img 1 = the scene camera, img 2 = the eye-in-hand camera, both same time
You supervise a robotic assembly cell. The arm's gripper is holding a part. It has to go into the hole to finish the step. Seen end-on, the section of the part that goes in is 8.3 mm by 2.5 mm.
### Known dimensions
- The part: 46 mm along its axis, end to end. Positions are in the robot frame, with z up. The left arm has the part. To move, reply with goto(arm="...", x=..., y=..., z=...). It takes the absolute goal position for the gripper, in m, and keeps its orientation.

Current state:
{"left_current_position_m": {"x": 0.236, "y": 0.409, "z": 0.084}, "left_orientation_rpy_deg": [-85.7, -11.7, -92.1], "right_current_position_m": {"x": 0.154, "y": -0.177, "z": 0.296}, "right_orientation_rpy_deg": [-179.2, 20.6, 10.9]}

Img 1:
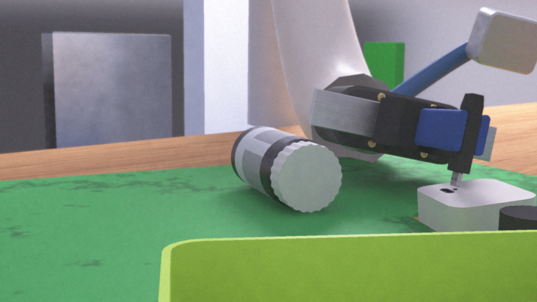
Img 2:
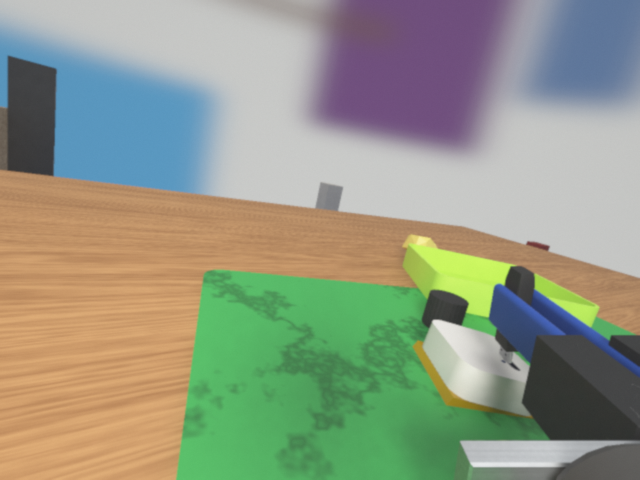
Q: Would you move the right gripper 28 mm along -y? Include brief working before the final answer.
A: Now at {"x": 0.154, "y": -0.177, "z": 0.296}
Move by {"x": 0.000, "y": -0.028, "z": 0.000}
x: 0.154 + 0.000 = 0.154
y: -0.177 - 0.028 = -0.205
z: 0.296 + 0.000 = 0.296
Answer: goto(arm="right", x=0.154, y=-0.205, z=0.296)
